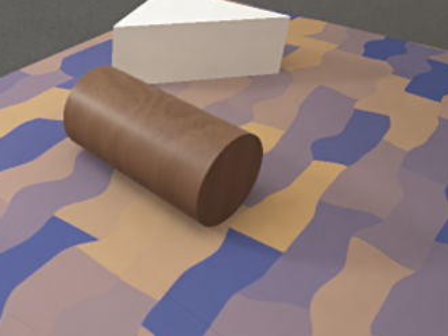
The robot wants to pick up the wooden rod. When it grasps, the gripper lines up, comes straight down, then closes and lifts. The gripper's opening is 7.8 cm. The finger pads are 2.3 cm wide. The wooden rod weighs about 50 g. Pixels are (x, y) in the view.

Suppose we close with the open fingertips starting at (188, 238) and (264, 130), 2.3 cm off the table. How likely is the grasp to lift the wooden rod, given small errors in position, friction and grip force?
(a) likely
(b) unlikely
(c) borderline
c
